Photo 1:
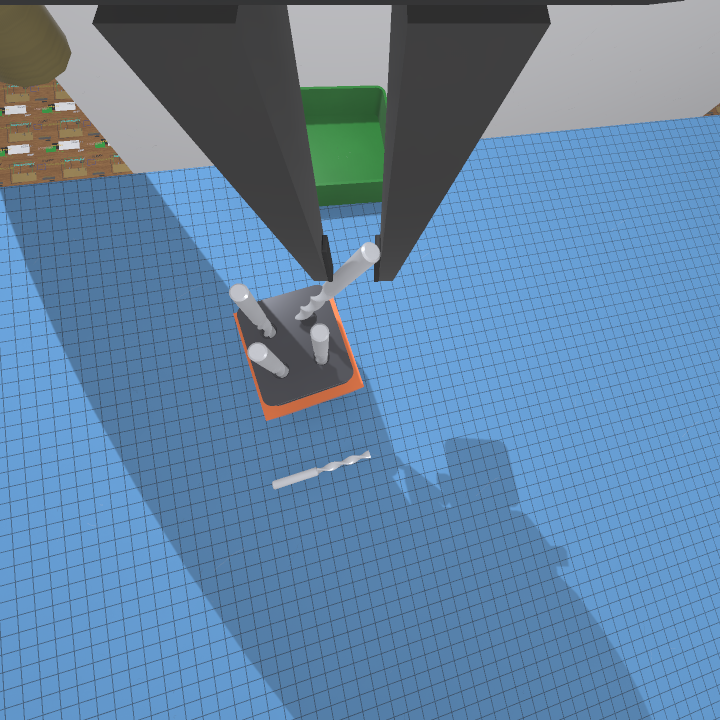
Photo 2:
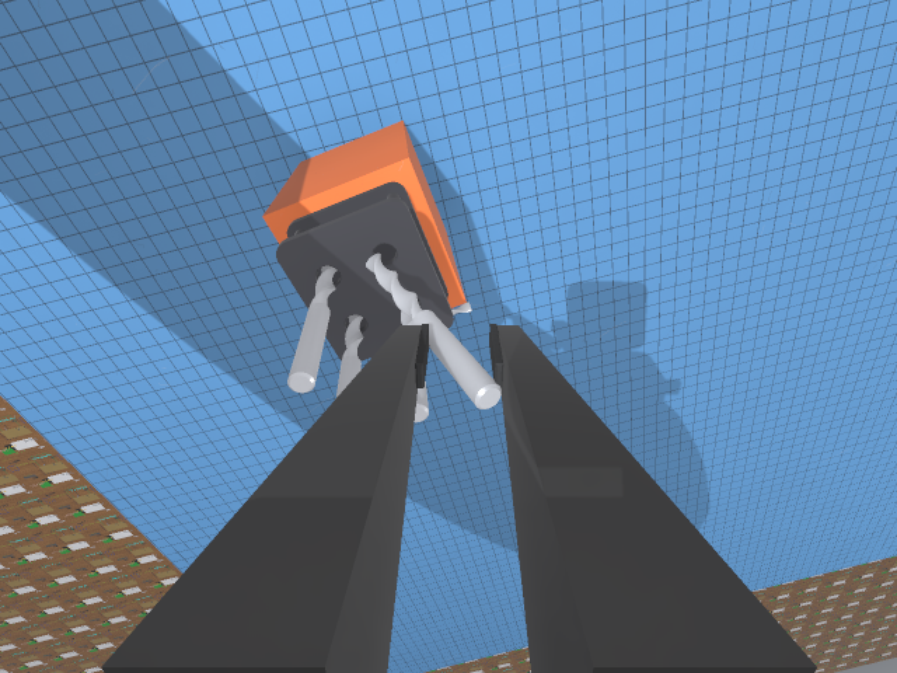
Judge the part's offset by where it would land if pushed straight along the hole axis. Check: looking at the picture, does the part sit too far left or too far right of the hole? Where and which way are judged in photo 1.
Too far left
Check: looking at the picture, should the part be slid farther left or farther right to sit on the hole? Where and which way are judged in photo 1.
Farther right
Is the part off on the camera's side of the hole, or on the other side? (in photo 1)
the other side
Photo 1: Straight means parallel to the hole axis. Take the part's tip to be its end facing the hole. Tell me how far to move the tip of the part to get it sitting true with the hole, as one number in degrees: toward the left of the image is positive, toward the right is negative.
-19°
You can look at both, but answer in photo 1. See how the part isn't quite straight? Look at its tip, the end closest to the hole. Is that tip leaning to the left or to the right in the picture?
Left
